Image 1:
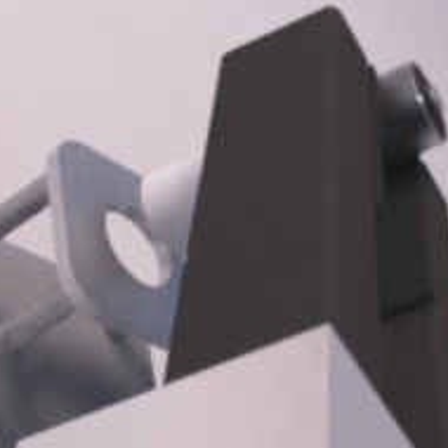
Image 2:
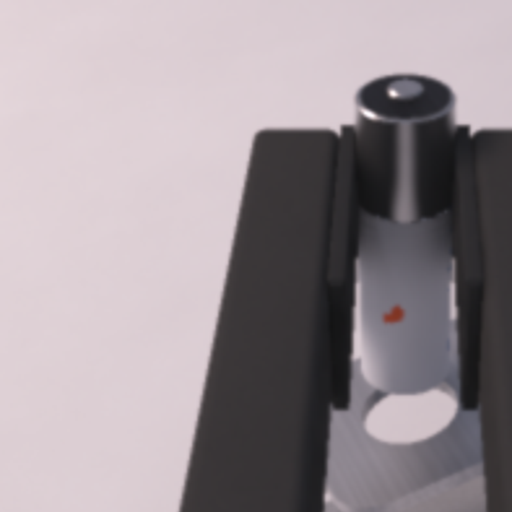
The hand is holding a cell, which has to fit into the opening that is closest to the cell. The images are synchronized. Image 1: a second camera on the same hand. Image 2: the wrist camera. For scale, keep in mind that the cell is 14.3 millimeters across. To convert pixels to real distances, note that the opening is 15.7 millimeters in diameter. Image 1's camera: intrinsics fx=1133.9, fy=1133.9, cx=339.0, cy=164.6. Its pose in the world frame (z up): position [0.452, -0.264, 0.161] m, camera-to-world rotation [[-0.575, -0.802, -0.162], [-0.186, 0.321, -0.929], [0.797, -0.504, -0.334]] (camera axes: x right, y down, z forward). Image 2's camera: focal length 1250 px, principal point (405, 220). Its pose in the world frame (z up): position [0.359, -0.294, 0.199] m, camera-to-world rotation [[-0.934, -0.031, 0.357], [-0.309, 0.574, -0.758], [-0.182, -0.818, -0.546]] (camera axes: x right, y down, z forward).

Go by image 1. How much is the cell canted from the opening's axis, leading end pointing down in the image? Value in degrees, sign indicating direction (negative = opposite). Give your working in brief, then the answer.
Leading end at (162, 214)
50 mm back along its center line: (430, 100)
If it were straight, that would be at (401, 57)
The difference has a component of 52.8 px down in the image
At about 6.36 px/mm, that's 52.8 / 6.36 = 8.3 mm
Its back end leans asin(8.3 / 50) = 10° that way, so its leading end points up in the image
=> -10

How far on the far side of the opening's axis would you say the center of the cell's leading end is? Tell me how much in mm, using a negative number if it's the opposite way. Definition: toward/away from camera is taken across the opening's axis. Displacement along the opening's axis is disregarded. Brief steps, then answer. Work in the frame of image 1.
Image 1: leading end at (162, 214), opening at (139, 244)
Image 2: leading end at (405, 367), opening at (409, 408)
Let g be the gap along the axis, d the offset away from image 1's camera, and s the offset downward in image 1
s ≈ -2.1 mm
In image 1 it looks 6.0 mm out along the axis: 0.87 g + 0.5 d = 6.0
In image 2 it looks 1.0 mm across the axis (right is positive): 0.57 d + 0.82 s = 1.0
Solving: g = 4.2 mm, d = 4.8 mm
=> 4.8

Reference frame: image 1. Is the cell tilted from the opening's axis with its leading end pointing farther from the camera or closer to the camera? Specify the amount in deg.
Closer, 4 degrees

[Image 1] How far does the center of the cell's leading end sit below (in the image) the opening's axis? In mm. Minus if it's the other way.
-2.1
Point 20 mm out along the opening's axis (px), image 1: (230, 185)
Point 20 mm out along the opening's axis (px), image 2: (385, 311)
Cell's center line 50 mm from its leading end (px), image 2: (405, 95)
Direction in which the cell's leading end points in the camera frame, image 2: [0.00, 0.83, 0.56]
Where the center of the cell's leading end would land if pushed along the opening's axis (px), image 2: (410, 386)
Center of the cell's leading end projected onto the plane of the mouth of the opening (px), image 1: (144, 226)
